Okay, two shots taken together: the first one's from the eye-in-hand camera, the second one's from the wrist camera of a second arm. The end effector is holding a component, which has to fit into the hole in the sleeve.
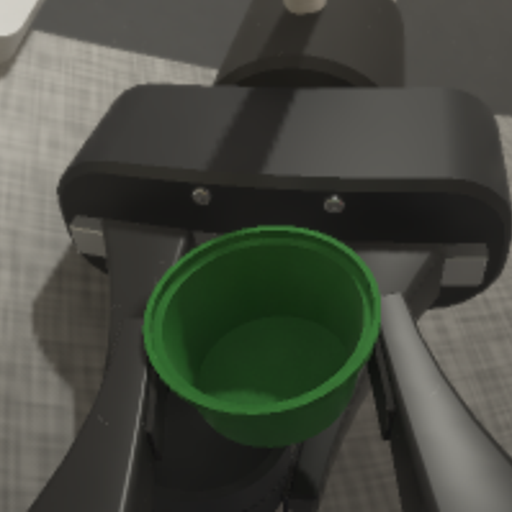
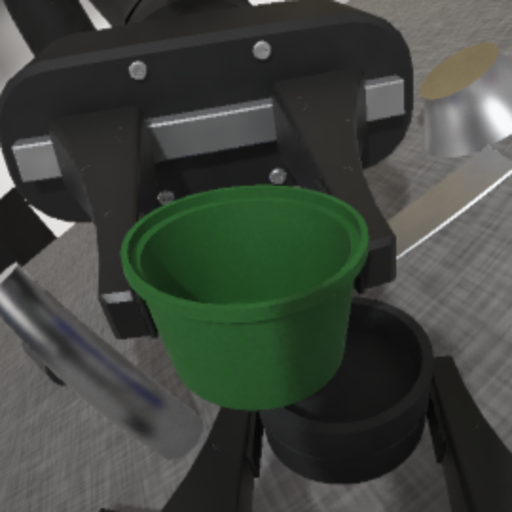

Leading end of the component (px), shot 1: (274, 377)
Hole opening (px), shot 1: (196, 422)
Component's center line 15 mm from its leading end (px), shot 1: (266, 337)
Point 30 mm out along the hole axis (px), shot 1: (176, 332)
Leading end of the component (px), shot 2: (257, 348)
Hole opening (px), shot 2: (340, 357)
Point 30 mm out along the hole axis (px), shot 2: (331, 236)
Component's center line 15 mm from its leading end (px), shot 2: (248, 278)
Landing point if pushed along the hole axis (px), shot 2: (266, 385)
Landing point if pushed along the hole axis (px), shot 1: (276, 408)

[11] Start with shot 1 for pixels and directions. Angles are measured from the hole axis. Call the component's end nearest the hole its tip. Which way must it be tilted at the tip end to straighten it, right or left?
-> left

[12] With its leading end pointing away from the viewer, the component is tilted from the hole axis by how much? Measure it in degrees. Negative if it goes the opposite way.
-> 5.3

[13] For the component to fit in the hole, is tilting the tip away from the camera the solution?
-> No
